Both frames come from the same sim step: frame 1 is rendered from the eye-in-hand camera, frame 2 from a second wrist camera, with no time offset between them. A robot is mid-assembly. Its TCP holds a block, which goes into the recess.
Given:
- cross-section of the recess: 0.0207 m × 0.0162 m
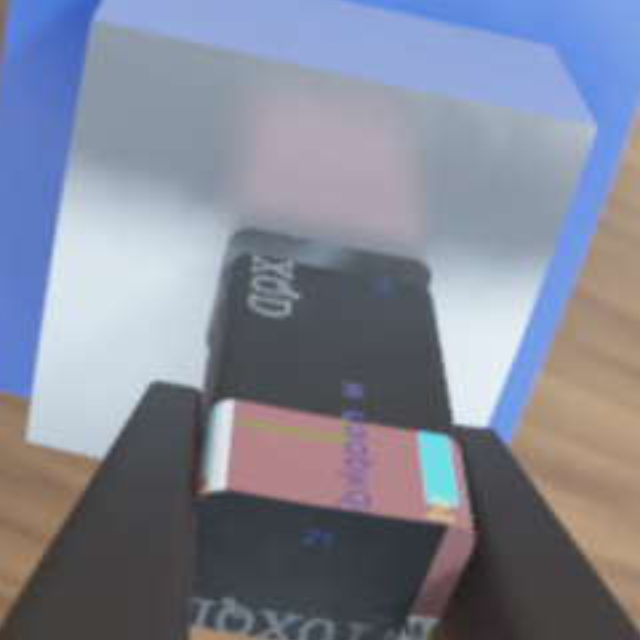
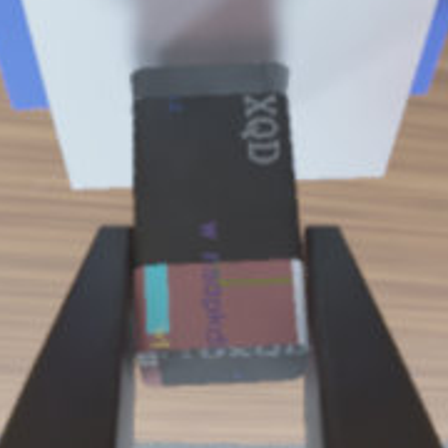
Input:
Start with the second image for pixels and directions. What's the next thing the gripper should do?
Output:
It's lined up and straight, so guide it straight in.
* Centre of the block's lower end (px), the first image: (318, 335)
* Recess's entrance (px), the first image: (316, 310)
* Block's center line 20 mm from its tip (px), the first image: (318, 468)
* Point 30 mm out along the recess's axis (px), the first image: (317, 515)
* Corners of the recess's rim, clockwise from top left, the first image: (231, 223), (437, 263), (395, 389), (201, 353)
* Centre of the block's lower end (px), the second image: (210, 124)
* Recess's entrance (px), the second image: (209, 97)
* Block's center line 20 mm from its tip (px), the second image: (217, 266)
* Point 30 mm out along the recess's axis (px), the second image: (220, 309)
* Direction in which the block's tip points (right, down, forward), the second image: [-0.05, -0.93, 0.37]
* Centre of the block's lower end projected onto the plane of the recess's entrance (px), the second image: (208, 97)
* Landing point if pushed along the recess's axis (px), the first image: (318, 311)
